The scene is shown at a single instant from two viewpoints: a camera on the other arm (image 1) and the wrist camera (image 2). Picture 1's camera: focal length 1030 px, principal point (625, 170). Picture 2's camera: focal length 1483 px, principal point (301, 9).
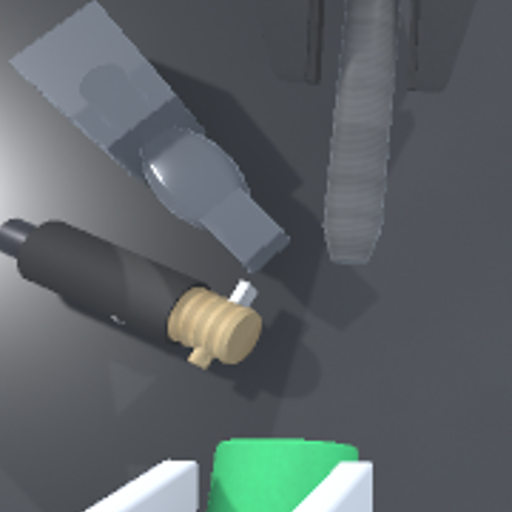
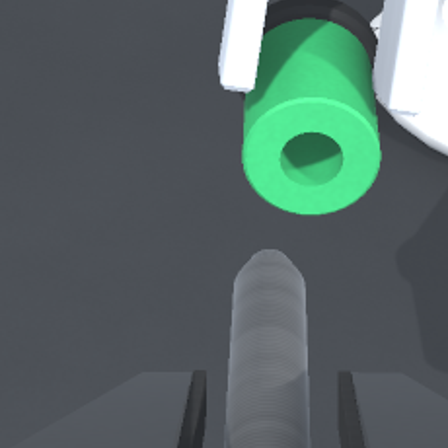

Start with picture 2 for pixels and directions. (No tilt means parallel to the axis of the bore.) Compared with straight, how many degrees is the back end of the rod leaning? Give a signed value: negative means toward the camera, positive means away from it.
-7°

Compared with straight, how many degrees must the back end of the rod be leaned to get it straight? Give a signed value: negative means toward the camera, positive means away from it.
+7°

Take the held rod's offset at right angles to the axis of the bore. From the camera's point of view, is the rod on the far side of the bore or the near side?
The near side

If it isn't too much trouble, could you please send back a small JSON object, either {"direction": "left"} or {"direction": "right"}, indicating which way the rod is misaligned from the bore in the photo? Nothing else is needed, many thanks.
{"direction": "left"}

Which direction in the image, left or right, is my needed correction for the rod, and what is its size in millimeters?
Right, 5 mm

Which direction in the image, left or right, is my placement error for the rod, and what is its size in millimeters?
Left, 5 mm
